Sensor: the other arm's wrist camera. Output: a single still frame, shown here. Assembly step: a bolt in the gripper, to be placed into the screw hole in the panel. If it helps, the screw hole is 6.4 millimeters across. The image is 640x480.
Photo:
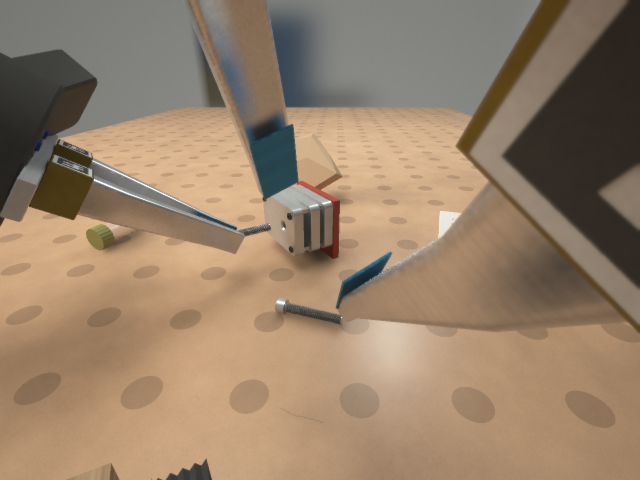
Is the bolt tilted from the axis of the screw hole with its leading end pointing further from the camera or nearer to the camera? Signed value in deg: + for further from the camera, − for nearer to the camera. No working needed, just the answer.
0

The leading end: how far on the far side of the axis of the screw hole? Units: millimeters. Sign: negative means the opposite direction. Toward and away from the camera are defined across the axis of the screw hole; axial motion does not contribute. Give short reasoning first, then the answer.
Leading end at (269, 226), screw hole at (283, 225)
Gap along the axis ≈ 11.5 mm
Pushed straight in, it lands at (283, 223)
Its miss has a component of 0.8 px nearer to the camera
Scale that way ≈ 0.51 px/mm
Offset = 0.8 / 0.51 = 1.6 mm
=> -1.6

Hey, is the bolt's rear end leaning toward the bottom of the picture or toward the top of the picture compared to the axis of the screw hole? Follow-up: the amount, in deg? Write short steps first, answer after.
Leading end at (269, 226)
10 mm back along its center line: (257, 229)
If it were straight, that would be at (257, 229)
The difference has a component of 0.0 px toward the bottom of the picture
At about 1.38 px/mm, that's 0.0 / 1.38 = 0.0 mm
Its rear end leans asin(0.0 / 10) = 0° that way
=> 0 degrees
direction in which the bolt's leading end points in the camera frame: [0.85, -0.24, 0.47]
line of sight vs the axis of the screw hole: 67 degrees
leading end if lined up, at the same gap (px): (269, 229)
